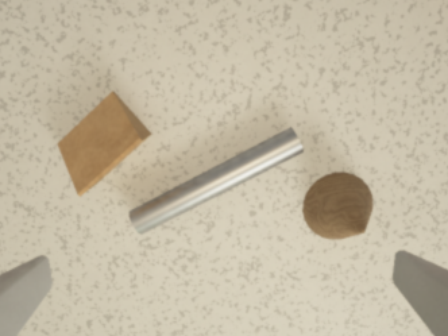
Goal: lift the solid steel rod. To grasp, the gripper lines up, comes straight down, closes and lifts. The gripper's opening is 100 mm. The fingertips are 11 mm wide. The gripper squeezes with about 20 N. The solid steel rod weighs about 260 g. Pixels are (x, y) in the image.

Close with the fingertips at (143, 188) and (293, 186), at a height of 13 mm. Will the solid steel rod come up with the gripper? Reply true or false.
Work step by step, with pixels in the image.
Way in: clear.
The fingers overlap it by 6 mm from their tips.
They meet a corner or a slope.
That's too steep for friction to hold.
Answer: false
